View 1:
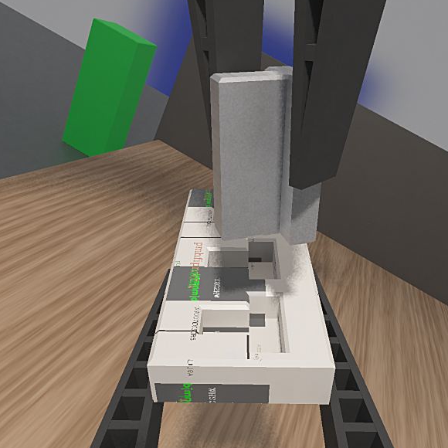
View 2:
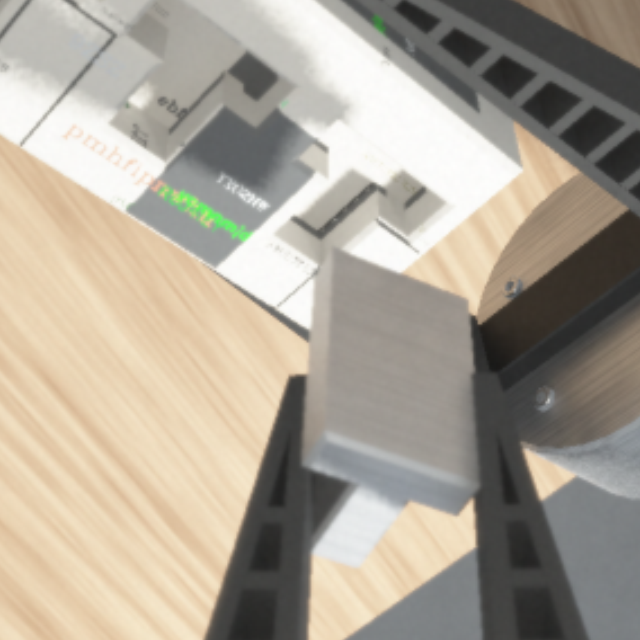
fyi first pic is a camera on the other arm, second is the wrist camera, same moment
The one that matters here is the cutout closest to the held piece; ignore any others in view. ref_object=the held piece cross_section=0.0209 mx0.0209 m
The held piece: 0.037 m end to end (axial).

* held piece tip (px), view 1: (258, 230)
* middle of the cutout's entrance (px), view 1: (241, 319)
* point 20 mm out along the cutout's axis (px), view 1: (241, 262)
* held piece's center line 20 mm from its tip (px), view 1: (260, 151)
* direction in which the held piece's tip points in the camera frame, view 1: [0.01, 0.86, 0.51]
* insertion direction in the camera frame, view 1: [0.01, 0.83, 0.55]
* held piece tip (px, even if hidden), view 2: (368, 321)
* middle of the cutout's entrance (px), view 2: (344, 211)
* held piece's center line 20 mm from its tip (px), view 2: (367, 419)
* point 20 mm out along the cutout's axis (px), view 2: (347, 292)
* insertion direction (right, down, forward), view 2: [-0.04, -0.70, 0.71]
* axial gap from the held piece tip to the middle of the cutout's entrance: 30 mm
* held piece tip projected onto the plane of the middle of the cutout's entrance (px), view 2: (362, 195)
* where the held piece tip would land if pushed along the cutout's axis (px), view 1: (256, 319)
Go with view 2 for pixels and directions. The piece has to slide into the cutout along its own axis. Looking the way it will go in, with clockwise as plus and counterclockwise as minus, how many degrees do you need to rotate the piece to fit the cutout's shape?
+17°
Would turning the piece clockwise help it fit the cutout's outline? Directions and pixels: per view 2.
Yes.
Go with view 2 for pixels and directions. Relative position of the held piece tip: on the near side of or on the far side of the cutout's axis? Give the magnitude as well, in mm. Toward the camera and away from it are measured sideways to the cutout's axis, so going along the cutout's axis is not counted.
3 mm to the near side
